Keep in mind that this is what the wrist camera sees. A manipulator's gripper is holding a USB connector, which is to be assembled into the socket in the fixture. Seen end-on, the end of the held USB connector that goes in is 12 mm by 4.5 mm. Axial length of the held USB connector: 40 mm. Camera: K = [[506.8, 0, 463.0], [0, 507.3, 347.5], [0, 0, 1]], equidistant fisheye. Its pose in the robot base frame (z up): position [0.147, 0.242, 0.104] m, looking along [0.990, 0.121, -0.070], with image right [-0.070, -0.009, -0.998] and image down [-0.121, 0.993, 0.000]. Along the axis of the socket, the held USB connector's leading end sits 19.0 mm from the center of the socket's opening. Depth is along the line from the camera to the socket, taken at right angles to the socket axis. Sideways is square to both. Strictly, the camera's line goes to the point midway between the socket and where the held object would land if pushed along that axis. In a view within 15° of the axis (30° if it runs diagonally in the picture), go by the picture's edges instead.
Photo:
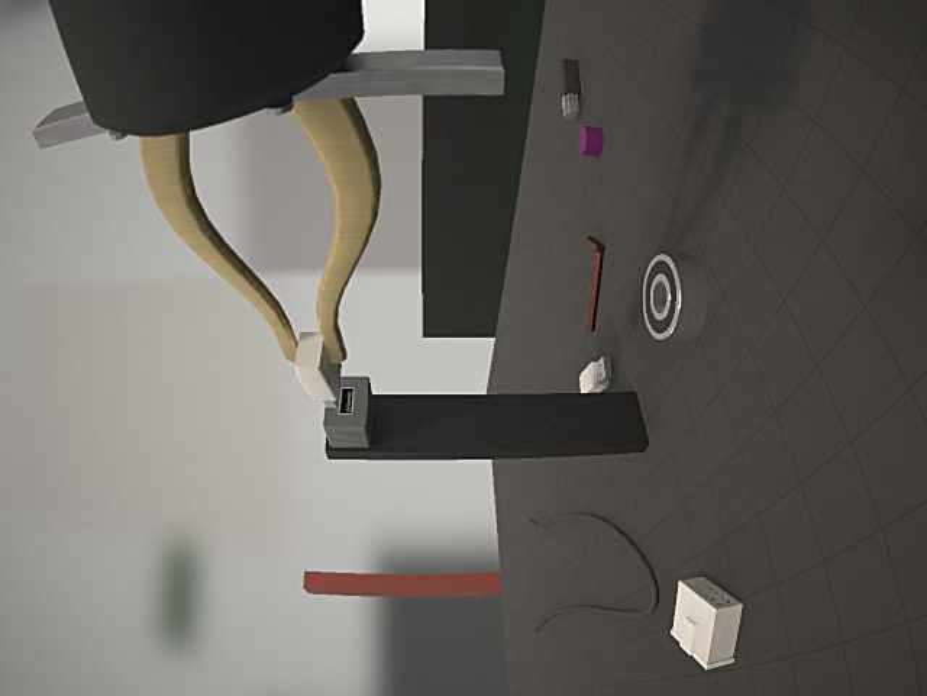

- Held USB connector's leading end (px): (333, 393)
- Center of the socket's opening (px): (346, 400)
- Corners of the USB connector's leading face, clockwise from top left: (330, 378), (341, 378), (337, 408), (326, 407)
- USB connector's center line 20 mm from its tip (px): (322, 373)
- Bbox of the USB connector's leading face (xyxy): [326, 378, 341, 408]
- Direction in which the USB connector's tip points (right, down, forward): [-0.04, 0.42, 0.91]
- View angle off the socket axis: 33°
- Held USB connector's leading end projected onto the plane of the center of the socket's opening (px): (341, 417)
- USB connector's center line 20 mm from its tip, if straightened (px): (325, 362)
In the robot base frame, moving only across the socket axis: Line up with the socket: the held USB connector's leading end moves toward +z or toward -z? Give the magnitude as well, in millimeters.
1.6 mm -z
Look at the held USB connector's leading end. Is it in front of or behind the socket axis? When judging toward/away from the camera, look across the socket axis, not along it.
In front
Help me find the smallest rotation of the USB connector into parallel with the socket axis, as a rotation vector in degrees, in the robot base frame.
[1, -1, 13]
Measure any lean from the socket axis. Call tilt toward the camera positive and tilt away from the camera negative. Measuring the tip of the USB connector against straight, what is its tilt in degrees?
-12°
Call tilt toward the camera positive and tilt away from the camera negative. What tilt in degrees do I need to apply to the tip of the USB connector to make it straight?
+12°
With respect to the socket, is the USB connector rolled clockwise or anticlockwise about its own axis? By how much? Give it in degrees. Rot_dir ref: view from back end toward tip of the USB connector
3° clockwise
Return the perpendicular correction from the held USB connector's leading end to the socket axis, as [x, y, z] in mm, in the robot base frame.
[5.9, -5.9, -1.6]
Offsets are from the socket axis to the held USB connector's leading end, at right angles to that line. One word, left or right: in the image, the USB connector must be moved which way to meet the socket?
right
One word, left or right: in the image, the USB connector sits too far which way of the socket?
left
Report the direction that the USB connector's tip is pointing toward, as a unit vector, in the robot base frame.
[0.85, 0.53, -0.02]
